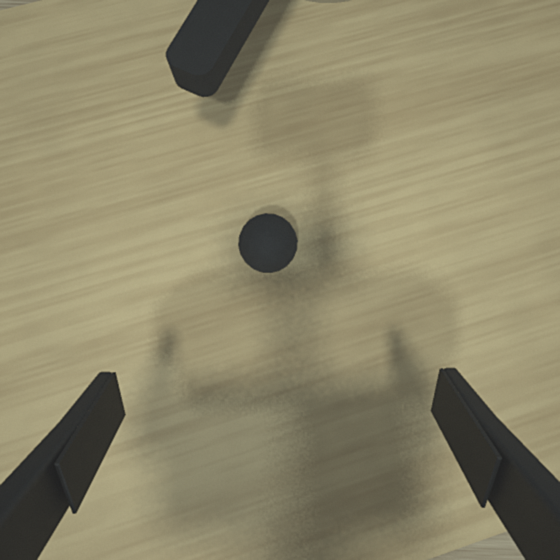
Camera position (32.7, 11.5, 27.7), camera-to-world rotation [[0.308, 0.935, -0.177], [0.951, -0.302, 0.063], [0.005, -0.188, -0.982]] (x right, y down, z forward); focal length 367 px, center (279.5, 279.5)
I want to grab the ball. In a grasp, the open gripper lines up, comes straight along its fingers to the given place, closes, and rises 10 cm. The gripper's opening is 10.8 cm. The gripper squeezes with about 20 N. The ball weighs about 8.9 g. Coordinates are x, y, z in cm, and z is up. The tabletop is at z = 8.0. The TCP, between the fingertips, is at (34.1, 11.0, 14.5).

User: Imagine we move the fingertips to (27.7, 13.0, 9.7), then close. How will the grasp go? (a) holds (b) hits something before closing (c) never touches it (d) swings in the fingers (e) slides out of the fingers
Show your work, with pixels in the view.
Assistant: Open fingertips: (168, 246) and (381, 244)
Their height above the table: 1.7 cm
Way in: clear.
The fingers overlap it by 1.2 cm from their tips.
Width at the pads: 2.9 cm
Once gripped, the pads press on it about 15° from head-on.
Weight: about 8.9 g
Center of mass: (268, 243)
The pads can hold that.
Answer: a
